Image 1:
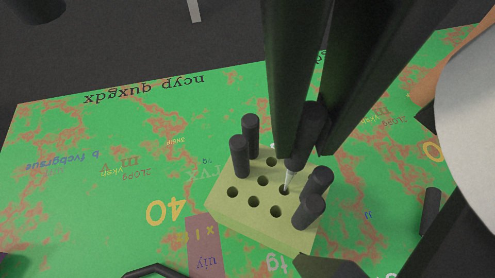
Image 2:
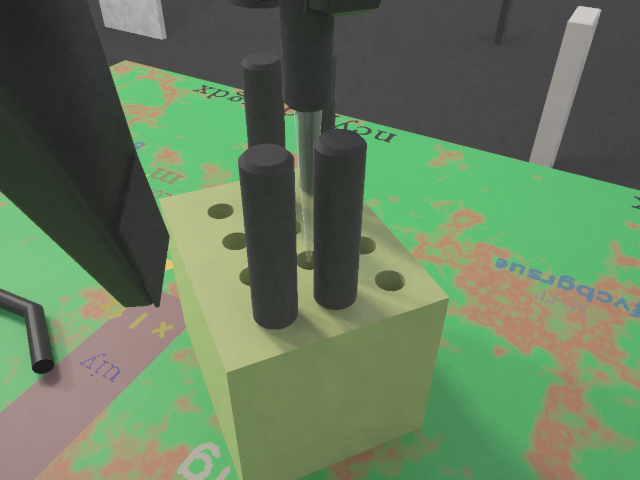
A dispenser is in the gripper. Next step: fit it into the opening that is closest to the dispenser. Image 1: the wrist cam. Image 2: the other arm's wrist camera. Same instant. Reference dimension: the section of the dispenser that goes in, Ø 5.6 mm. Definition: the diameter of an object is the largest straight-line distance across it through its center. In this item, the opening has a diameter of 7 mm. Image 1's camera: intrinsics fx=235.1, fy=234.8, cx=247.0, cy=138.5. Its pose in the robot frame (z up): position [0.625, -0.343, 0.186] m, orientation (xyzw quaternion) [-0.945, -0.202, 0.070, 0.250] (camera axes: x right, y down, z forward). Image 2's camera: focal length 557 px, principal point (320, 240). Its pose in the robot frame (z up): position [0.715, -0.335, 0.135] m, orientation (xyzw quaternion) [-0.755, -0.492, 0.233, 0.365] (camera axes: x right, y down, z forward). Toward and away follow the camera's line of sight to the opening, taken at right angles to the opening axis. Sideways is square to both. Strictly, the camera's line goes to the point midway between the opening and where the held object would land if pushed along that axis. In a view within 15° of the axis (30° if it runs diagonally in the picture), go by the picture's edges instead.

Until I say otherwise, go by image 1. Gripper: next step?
It's lined up and straight, so slide it straight in.

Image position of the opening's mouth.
(284, 189)

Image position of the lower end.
(284, 190)

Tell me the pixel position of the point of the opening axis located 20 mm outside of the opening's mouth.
(288, 177)

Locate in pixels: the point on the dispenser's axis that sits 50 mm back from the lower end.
(297, 152)

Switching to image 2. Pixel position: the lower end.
(309, 260)

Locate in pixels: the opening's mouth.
(310, 260)

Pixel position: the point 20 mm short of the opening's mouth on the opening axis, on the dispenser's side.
(309, 188)

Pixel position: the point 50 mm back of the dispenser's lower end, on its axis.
(307, 49)

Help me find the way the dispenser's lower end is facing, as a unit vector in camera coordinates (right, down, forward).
[-0.01, 0.78, 0.63]

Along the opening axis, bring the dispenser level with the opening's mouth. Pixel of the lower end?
(309, 260)

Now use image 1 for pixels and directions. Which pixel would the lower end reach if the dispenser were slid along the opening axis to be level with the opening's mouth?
(284, 190)

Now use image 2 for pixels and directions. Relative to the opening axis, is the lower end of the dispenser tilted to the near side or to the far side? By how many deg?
0°

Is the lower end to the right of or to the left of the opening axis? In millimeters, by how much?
0 mm
